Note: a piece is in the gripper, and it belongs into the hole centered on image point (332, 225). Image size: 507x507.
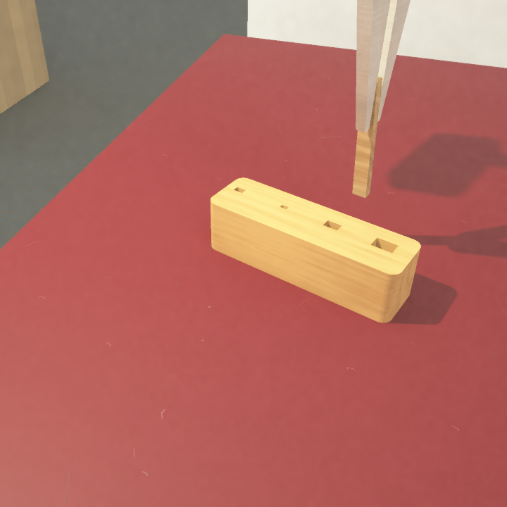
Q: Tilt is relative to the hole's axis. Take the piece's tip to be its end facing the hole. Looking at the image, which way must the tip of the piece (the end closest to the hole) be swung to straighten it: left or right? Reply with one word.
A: left
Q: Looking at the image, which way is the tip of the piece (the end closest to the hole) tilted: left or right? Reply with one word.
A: right
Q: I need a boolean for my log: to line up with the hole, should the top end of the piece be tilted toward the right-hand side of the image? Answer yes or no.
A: yes
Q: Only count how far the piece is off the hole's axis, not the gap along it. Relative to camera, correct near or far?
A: Near
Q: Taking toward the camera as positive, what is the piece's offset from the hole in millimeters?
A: -33.5 mm
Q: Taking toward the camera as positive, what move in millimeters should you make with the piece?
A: 33.5 mm
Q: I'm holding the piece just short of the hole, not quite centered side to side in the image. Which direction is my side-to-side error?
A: Rightward.
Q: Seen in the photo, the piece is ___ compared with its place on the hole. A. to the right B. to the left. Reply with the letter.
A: A
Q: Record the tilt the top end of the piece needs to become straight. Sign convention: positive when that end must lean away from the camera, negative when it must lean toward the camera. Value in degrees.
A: 6°
